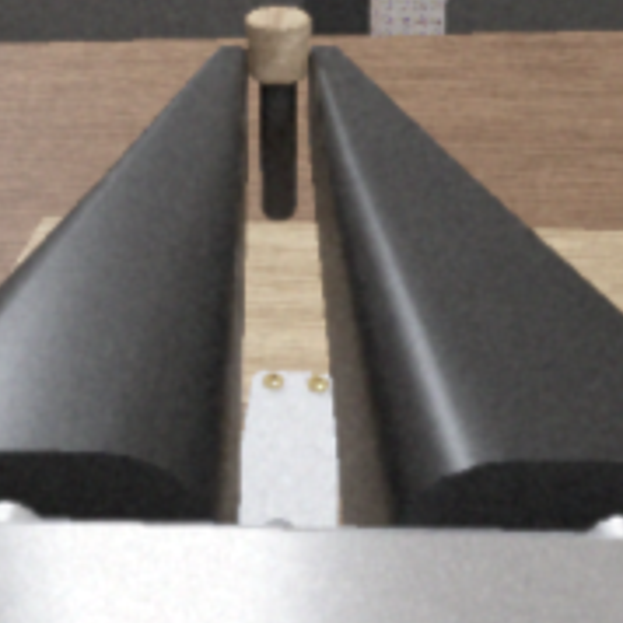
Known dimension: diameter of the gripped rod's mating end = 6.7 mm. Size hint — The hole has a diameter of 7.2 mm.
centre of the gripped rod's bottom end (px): [278, 220]
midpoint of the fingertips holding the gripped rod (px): [277, 88]
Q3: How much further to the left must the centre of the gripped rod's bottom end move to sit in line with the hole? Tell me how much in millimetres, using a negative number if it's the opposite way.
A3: 0.6
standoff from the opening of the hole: 66.6 mm
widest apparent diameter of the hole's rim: 36 px
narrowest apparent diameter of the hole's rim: 28 px
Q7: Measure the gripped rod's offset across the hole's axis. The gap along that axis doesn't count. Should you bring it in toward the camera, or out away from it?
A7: In toward the camera
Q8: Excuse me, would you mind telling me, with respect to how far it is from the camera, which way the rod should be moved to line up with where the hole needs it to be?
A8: Nearer the camera
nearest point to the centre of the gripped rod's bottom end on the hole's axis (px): [275, 229]
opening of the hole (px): [278, 531]
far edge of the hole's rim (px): [278, 518]
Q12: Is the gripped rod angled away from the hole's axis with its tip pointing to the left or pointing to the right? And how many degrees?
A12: 0°
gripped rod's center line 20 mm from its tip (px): [278, 121]
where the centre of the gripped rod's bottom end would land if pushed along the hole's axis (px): [281, 517]
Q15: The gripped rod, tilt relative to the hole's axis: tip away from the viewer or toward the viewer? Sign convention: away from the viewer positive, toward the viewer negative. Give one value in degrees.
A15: 4
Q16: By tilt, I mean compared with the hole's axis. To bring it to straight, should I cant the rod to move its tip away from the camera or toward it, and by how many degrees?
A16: Tip toward the camera, 4°
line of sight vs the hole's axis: 47°
